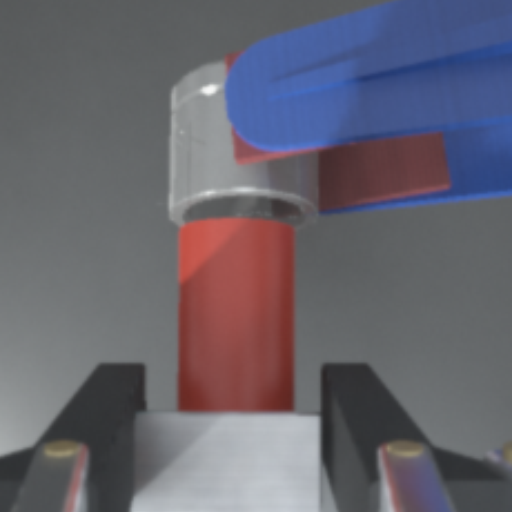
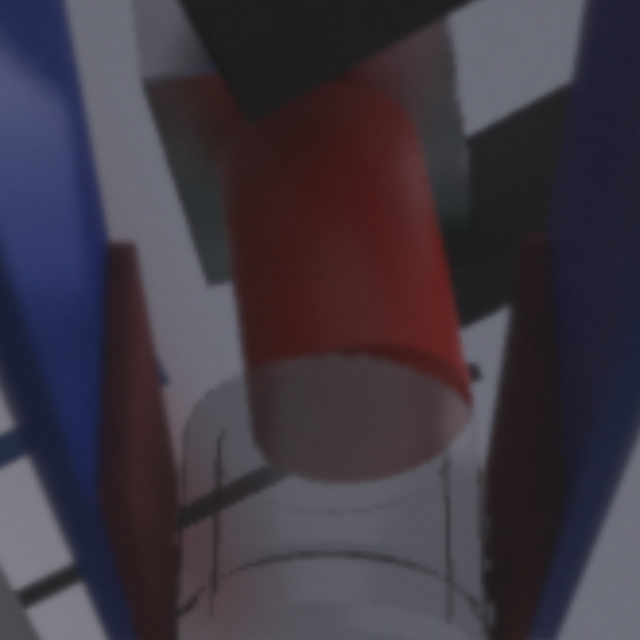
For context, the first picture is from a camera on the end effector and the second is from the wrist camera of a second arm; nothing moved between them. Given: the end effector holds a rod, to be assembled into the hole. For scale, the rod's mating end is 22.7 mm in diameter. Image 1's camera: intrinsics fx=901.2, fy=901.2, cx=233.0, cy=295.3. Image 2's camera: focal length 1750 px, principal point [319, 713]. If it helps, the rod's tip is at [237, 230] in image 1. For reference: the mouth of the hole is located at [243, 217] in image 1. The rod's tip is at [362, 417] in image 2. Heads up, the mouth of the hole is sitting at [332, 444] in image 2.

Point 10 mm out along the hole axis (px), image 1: [243, 265]
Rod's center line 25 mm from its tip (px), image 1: [236, 357]
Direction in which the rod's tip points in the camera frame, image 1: [0.01, -0.99, 0.12]
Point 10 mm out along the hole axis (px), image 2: [332, 363]
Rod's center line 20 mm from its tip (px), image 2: [337, 269]
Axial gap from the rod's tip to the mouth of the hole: 3.6 mm
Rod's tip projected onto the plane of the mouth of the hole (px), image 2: [362, 447]
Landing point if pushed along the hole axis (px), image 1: [237, 212]
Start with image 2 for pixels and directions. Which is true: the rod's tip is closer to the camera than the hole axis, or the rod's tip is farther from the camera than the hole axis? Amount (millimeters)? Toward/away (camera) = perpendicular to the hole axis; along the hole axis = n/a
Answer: 0.6 mm farther
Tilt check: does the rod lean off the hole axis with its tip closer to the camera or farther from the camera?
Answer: Closer
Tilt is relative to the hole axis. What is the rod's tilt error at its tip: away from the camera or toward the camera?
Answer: The tip is off by 2° toward the camera.
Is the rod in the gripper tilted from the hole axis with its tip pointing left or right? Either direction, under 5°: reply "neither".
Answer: Right
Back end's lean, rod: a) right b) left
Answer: b
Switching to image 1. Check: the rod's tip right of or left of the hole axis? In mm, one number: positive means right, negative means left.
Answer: -1.3
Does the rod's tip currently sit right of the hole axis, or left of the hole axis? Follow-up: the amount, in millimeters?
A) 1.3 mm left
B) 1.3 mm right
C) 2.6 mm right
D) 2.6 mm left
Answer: A
